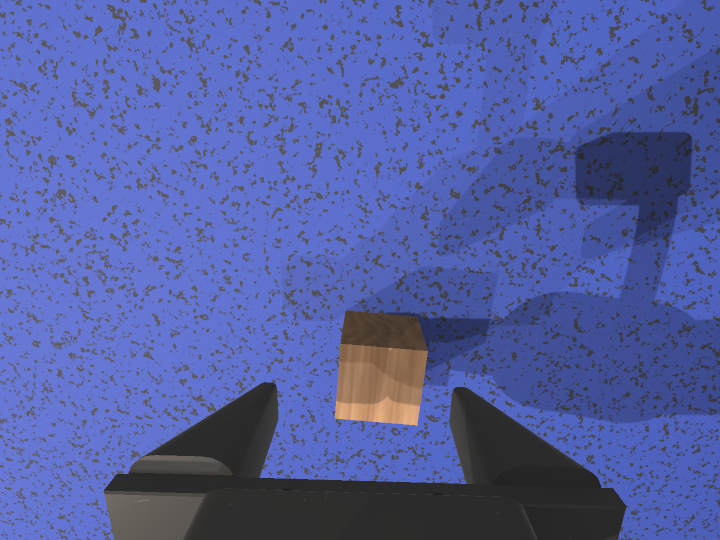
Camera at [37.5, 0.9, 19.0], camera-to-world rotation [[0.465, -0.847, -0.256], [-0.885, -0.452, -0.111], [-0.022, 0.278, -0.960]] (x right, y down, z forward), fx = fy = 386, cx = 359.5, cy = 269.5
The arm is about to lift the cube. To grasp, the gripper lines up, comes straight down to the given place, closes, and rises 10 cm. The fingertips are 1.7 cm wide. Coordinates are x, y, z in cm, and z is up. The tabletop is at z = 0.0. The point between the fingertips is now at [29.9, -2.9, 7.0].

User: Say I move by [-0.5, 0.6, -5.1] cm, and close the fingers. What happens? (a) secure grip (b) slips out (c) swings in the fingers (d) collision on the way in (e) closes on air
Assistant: d

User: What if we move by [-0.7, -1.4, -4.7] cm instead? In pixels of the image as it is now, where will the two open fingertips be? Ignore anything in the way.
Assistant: [320, 366] and [448, 370]

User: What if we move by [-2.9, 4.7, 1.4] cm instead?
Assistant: [103, 435] and [290, 440]
